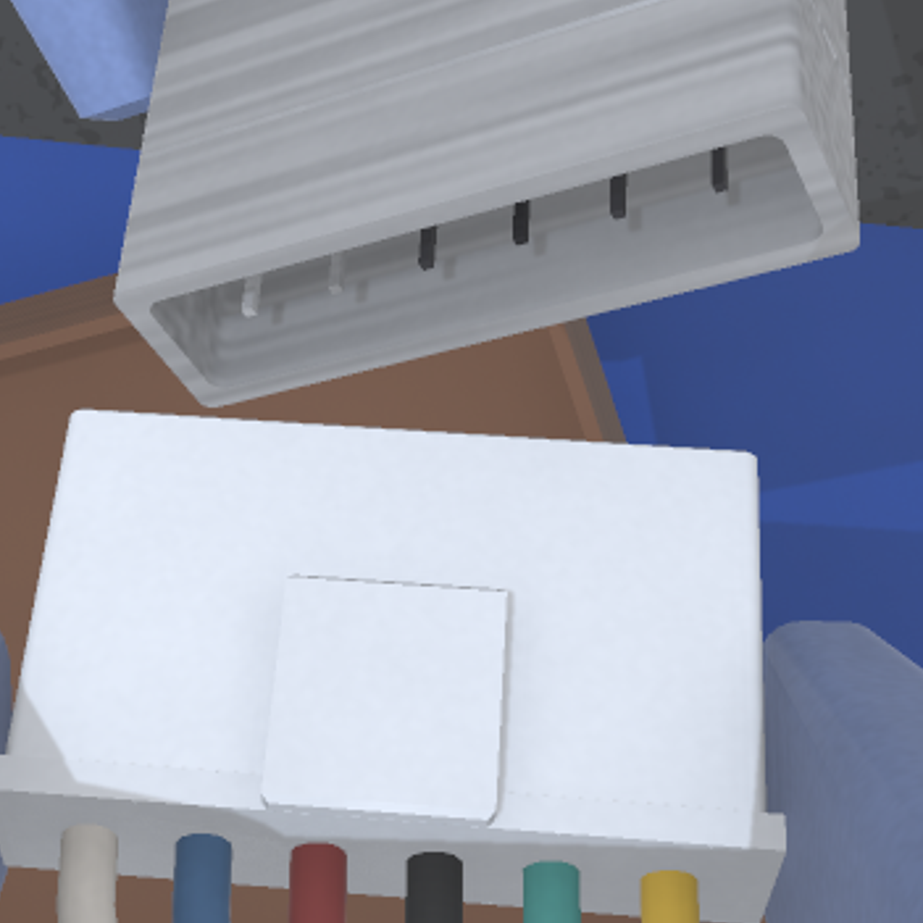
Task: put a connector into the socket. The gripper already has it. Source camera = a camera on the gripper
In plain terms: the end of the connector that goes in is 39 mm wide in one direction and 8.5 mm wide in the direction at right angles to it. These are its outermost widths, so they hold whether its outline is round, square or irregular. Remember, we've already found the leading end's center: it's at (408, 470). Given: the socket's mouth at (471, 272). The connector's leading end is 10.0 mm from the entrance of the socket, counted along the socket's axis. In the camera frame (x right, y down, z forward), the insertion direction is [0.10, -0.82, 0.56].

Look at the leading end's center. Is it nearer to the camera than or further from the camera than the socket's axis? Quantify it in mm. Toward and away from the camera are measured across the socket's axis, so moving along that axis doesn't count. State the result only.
Further, 6.2 mm
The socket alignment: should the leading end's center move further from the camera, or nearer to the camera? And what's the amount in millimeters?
Nearer, 6.2 mm
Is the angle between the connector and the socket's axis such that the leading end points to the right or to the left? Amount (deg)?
0°
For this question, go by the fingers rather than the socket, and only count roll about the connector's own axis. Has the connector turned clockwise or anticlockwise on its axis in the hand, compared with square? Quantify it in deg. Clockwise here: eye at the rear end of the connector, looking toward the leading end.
0°
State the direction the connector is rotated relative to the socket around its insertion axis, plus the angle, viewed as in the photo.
clockwise, 26°
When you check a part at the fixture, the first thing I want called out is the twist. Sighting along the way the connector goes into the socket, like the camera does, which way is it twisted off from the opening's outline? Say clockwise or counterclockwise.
clockwise
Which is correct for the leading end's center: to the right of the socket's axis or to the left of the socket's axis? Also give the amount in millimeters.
Left, 2.7 mm
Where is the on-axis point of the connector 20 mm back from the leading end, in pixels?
(383, 776)
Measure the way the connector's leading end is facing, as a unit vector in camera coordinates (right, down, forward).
[0.10, -0.82, 0.56]
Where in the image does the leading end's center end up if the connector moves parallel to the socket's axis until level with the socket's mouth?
(420, 336)
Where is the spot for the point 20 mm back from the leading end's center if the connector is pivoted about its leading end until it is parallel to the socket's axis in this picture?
(383, 776)
